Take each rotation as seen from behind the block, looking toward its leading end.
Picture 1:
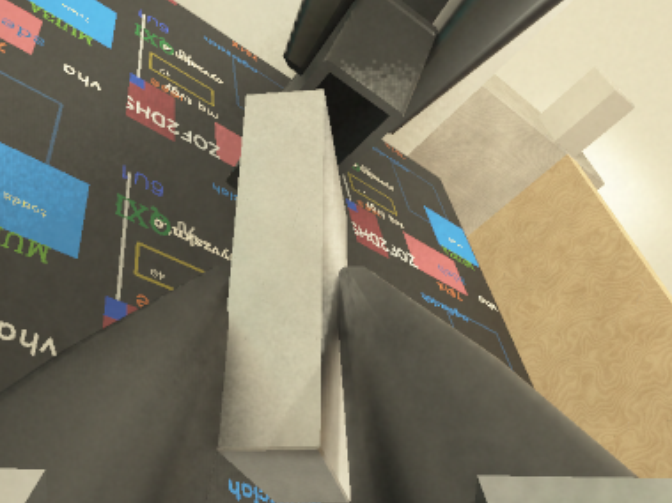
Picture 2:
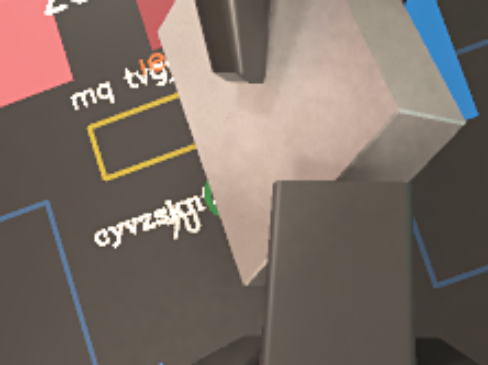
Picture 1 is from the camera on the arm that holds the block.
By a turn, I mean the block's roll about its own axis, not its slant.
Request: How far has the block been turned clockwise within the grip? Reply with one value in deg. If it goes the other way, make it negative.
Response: -8
